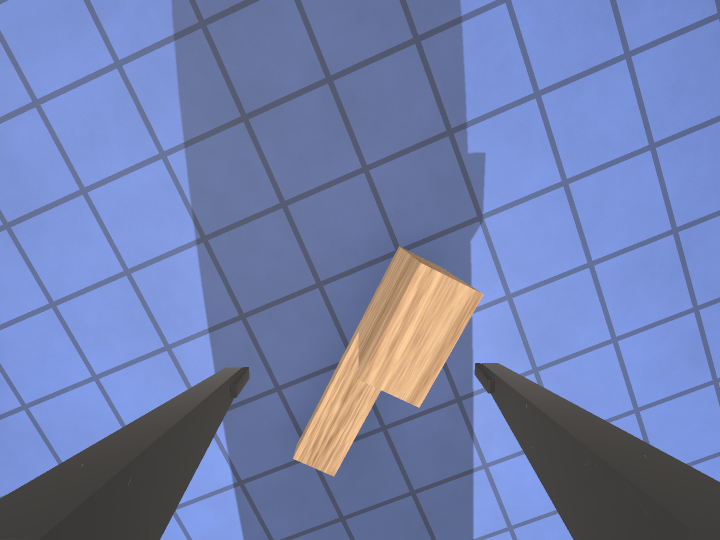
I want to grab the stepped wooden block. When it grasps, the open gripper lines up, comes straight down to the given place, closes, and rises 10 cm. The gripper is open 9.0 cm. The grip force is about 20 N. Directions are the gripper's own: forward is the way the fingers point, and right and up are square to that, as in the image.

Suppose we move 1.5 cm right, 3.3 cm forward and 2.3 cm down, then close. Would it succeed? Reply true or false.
false
